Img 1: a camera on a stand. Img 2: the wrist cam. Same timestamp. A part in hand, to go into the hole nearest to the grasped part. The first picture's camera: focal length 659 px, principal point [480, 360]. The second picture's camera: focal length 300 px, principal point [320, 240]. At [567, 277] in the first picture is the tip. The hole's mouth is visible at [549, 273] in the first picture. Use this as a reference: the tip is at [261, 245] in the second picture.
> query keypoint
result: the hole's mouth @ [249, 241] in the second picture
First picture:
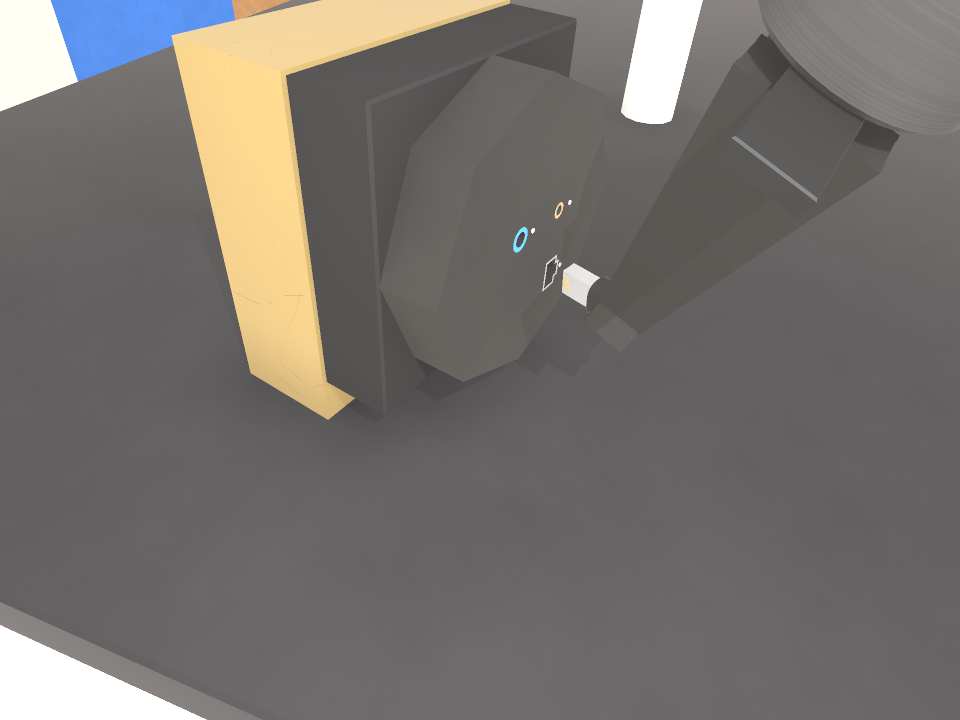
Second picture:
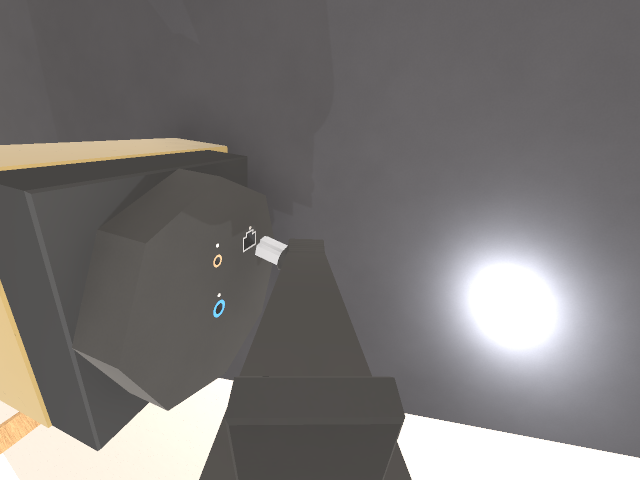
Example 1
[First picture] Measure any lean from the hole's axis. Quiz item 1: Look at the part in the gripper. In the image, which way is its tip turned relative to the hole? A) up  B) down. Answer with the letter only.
A

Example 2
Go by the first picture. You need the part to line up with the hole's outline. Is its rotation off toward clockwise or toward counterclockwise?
It's off toward counterclockwise.

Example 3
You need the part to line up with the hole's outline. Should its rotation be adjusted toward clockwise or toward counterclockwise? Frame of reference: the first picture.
It should be adjusted toward clockwise.

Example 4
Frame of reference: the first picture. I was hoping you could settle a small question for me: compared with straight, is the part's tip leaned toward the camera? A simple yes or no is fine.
No

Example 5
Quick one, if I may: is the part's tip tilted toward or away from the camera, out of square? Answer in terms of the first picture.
Away

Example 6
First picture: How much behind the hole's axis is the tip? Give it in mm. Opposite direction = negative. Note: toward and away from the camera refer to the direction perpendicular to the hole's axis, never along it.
-0.7
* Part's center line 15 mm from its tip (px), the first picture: [596, 294]
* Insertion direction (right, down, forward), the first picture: [-0.82, -0.41, 0.40]
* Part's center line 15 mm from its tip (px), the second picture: [284, 255]
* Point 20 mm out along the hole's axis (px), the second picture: [280, 249]
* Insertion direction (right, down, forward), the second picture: [-0.93, -0.22, 0.28]
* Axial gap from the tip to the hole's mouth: 8.3 mm
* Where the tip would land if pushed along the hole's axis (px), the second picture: [248, 242]
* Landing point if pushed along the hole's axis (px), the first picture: [550, 270]
